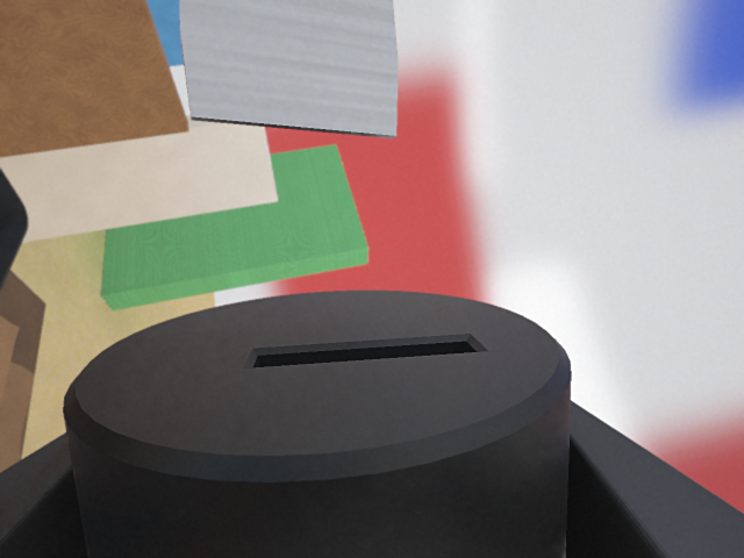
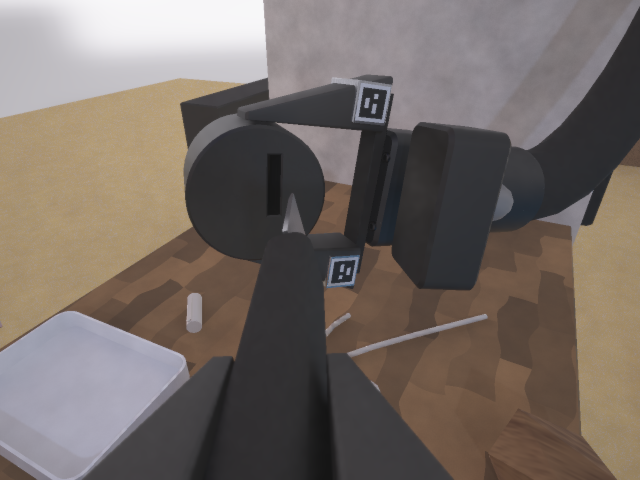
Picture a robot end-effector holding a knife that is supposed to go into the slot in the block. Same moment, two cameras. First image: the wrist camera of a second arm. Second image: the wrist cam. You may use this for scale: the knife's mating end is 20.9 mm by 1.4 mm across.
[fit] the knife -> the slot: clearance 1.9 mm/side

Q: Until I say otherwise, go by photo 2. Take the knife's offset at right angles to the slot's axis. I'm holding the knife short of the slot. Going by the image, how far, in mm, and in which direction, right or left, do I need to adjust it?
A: 4 mm, left

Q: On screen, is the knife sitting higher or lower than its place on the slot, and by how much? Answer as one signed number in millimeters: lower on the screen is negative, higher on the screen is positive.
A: -6 mm

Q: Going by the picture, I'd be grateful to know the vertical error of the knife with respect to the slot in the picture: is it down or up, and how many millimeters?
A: Down, 6 mm

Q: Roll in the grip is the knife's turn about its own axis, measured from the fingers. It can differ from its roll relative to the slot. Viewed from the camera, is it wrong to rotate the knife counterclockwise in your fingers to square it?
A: Yes

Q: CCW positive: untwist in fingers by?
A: -13°

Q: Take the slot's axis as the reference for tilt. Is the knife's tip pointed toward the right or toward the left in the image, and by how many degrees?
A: Toward the right, 17°

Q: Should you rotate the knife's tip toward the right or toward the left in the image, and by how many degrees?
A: Toward the left, 17°

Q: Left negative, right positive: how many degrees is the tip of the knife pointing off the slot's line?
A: 17°

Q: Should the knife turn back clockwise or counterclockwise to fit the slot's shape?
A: clockwise

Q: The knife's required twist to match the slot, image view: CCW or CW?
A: CW
